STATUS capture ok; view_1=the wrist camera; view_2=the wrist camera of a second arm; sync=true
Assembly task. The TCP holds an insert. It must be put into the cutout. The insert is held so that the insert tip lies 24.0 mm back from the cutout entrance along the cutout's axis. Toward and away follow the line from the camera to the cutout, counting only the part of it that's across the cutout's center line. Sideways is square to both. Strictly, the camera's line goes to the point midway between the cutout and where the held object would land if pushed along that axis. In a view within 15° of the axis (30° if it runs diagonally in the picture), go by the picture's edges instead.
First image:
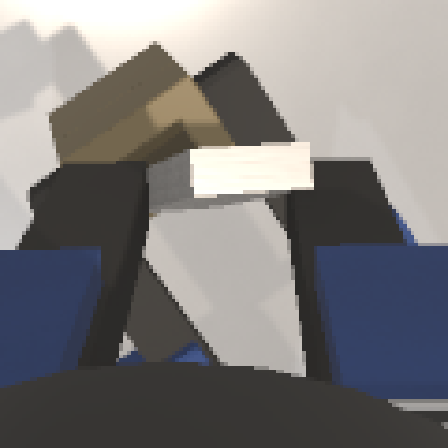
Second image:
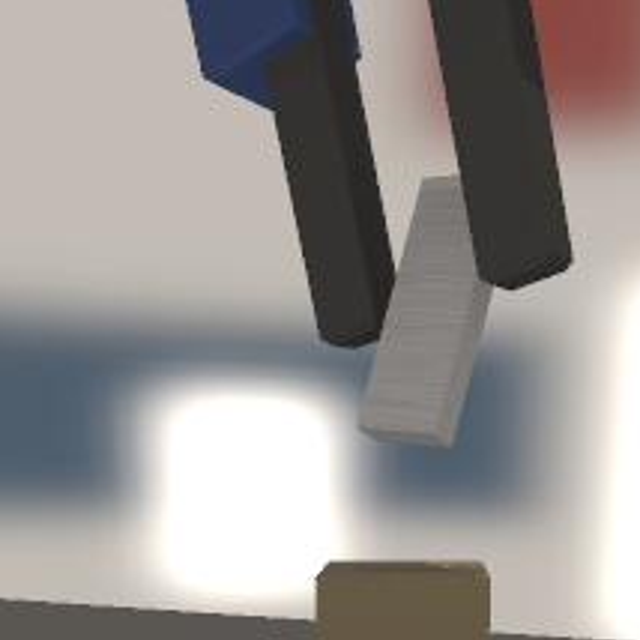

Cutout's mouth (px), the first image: (152, 159)
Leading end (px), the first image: (172, 192)
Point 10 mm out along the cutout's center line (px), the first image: (160, 172)
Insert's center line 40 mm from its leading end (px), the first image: (235, 173)
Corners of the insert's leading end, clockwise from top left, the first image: (123, 178), (216, 171), (219, 207), (126, 214)
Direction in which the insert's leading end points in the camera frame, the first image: [-0.28, 0.11, 0.95]
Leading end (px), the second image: (403, 437)
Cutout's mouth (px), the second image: (404, 567)
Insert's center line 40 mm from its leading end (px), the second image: (458, 228)
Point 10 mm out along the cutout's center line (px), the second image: (403, 514)
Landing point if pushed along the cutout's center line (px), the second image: (404, 567)
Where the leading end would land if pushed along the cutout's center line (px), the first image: (152, 159)
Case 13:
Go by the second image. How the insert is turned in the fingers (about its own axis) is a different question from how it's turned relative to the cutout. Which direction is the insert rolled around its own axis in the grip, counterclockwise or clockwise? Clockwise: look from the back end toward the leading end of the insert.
Counterclockwise
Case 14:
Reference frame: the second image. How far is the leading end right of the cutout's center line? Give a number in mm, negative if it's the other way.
0.0
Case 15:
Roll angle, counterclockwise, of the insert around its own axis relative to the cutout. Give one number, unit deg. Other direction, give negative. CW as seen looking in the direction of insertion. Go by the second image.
-32
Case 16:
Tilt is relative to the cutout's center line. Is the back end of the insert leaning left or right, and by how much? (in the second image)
Right, 15°
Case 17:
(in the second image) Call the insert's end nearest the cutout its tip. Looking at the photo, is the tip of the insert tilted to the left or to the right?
To the left.
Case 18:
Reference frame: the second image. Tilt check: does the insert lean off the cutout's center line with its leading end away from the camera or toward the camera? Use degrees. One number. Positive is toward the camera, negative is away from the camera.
+14
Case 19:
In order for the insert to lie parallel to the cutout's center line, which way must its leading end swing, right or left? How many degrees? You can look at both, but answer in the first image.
Right, 14 deg
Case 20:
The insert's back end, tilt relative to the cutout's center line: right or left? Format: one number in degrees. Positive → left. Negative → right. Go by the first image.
-14
